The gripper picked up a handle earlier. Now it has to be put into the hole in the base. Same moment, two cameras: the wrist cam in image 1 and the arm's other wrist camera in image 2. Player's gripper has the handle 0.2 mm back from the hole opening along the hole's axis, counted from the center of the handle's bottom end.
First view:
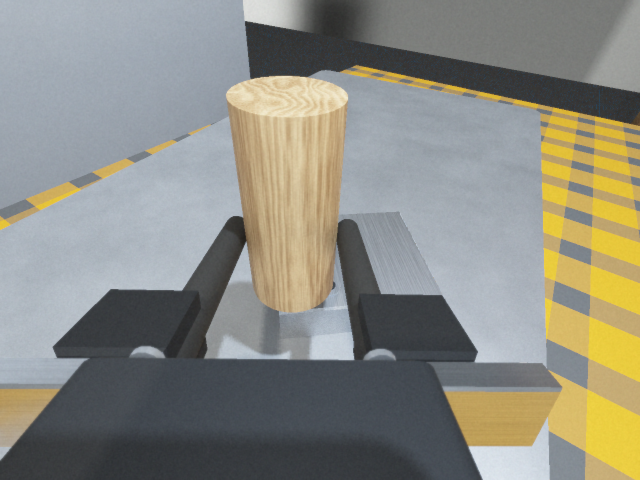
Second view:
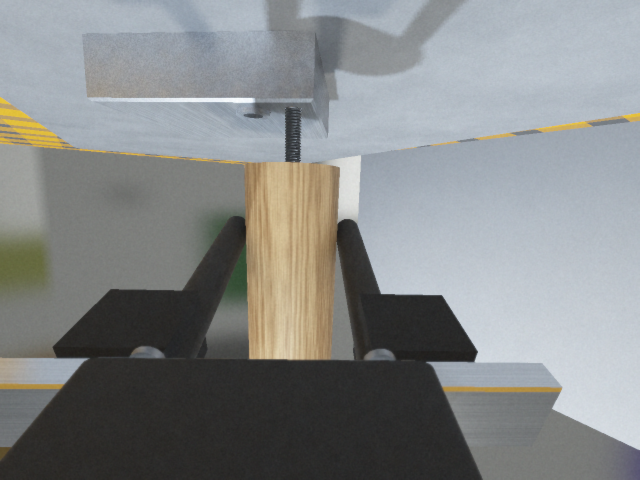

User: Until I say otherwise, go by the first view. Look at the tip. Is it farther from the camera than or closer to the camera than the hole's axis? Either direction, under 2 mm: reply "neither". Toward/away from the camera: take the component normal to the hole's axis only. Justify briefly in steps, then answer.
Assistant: The first view: tip at (294, 307), hole at (328, 284)
The second view: tip at (293, 108), hole at (253, 116)
Let g be the gap along the axis, d the offset away from the first view's camera, and s the offset to the right in the first view
s ≈ -15.8 mm
In the first view it looks -11.7 mm out along the axis: 0.64 g + 0.76 d + 0.06 s = -11.7
In the second view it looks -3.4 mm out along the axis: 0.98 g + 0.22 d + 0.03 s = -3.4
Solving: g = 0.2 mm, d = -14.3 mm
Answer: closer
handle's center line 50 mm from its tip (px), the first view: (291, 223)
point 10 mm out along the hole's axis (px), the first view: (329, 271)
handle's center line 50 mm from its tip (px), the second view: (291, 250)
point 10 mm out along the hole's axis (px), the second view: (253, 142)
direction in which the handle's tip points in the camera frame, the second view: [0.02, -0.99, -0.15]
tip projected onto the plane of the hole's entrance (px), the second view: (293, 108)
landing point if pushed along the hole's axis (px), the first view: (294, 307)
